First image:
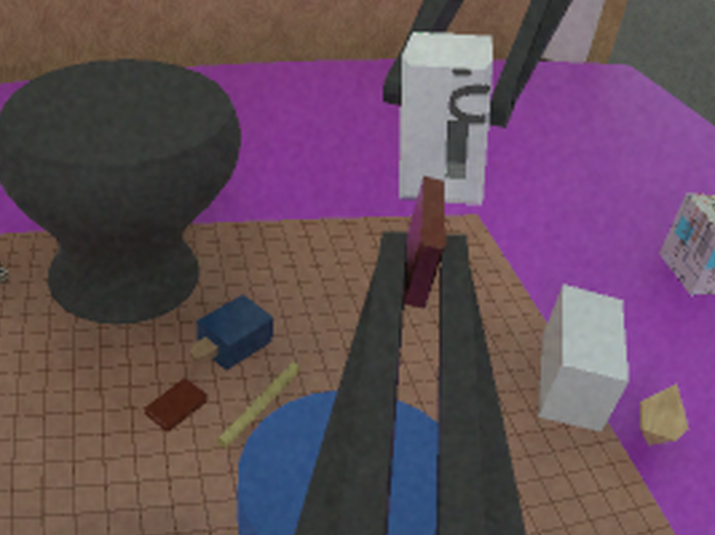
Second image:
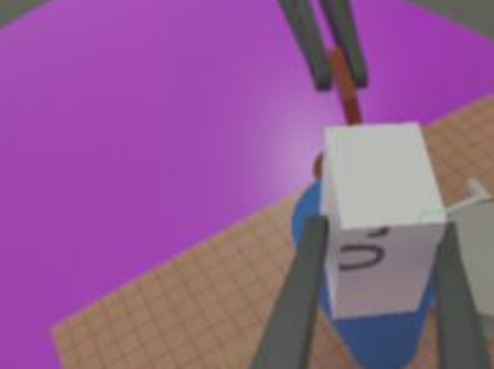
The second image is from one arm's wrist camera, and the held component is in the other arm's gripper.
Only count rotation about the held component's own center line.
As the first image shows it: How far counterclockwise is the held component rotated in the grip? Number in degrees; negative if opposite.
-12
